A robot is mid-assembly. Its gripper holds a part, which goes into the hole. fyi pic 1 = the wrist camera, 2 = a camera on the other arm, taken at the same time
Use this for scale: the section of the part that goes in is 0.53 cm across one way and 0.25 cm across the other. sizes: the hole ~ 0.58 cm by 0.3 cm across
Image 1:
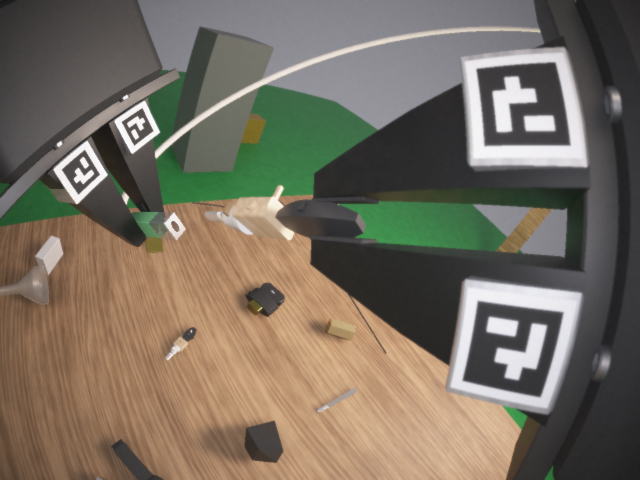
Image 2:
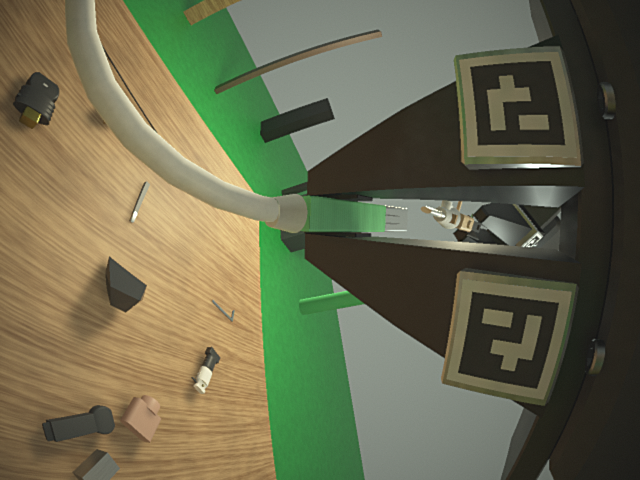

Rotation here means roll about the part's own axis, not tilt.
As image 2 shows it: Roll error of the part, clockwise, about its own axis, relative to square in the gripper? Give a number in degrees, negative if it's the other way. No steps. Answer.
-31
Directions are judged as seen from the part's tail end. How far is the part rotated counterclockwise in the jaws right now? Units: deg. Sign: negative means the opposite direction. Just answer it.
-31
